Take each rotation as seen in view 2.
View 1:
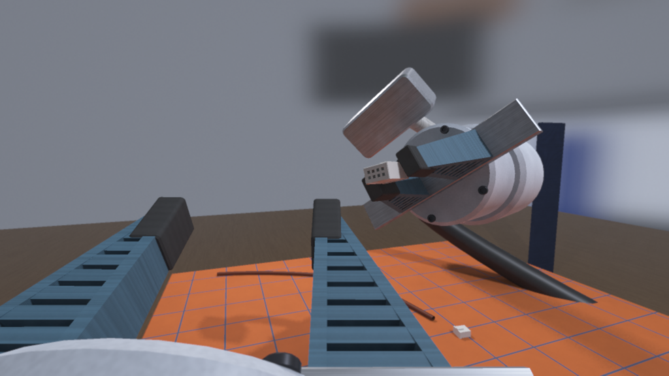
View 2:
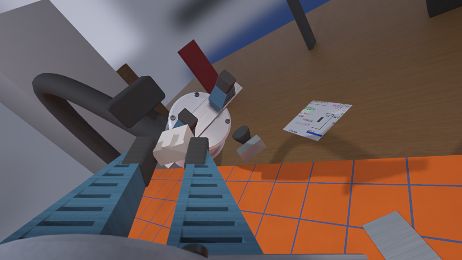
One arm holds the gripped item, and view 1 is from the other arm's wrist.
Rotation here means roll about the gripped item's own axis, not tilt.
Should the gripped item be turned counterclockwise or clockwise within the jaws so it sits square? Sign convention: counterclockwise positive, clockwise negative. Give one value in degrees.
-20
